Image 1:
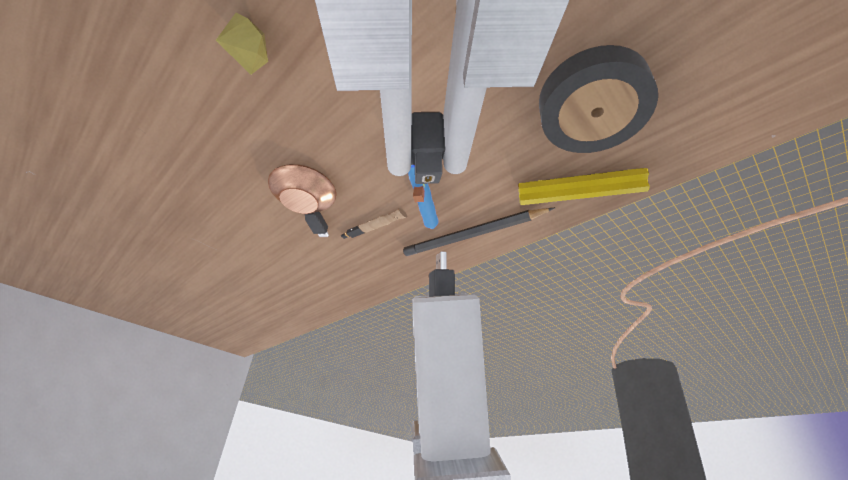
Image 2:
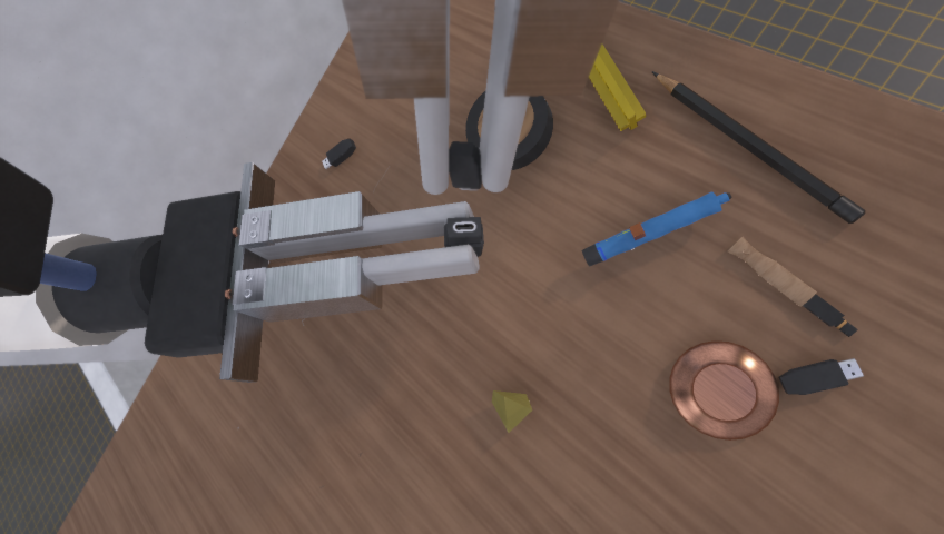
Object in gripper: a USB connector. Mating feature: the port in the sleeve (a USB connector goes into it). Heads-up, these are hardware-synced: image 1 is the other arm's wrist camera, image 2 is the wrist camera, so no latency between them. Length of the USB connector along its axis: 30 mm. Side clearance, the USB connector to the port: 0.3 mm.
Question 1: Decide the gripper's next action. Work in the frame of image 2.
Tilt the USB connector's rear end 7 degrees to the right and 4 degrees further from the camera, pivoting on its leading end. Turn it 11 degrees anticlockwise, as seen from its rear end. Move the USB connector 3.7 mm nearer to the camera. Then slide it straight in.

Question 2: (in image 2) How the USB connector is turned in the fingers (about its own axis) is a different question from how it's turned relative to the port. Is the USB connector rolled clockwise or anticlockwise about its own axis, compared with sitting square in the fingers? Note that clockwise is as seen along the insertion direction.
clockwise

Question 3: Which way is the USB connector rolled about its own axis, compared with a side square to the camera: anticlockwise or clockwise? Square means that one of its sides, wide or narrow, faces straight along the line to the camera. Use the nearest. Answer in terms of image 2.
clockwise
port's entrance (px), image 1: [428, 178]
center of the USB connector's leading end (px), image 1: [441, 253]
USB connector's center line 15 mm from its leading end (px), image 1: [441, 292]
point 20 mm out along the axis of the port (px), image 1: [430, 229]
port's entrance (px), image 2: [464, 226]
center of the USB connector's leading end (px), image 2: [469, 187]
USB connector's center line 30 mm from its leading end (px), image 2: [461, 148]
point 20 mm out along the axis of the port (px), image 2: [466, 207]
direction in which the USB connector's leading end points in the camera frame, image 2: [0.08, 0.27, 0.96]
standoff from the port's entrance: 29.6 mm
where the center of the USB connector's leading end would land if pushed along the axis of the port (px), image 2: [466, 219]
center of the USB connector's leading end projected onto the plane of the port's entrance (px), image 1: [437, 179]
